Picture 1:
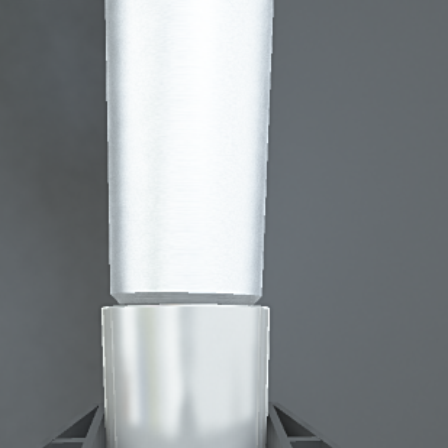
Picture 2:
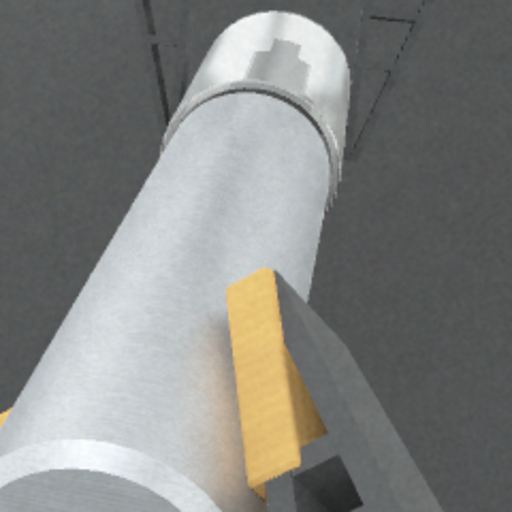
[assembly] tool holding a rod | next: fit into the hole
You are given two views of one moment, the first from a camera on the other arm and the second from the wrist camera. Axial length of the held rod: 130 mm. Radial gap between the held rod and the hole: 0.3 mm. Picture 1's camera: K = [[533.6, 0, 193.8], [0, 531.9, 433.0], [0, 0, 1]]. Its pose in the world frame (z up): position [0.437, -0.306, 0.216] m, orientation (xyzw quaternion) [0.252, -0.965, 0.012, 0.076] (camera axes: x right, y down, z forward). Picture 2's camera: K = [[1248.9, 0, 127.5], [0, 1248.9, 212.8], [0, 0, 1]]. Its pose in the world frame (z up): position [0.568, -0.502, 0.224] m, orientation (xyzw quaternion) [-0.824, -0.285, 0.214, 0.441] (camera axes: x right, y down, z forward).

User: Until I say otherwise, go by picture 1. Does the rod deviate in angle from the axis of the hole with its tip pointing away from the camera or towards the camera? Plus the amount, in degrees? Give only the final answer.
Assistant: Away, 1°
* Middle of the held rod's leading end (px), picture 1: x=186, y=305
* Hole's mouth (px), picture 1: x=185, y=307
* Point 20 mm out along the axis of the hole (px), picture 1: x=185, y=208
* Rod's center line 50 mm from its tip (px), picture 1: x=189, y=40
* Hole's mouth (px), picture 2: x=248, y=168
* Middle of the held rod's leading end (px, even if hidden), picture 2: x=248, y=168
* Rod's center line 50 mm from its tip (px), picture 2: x=210, y=270
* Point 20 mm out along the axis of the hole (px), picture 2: x=237, y=205
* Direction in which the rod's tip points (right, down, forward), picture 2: [0.21, -0.35, 0.91]
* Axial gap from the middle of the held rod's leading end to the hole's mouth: 0 mm
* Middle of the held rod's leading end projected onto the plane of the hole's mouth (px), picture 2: x=248, y=168
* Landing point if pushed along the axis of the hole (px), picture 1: x=186, y=307
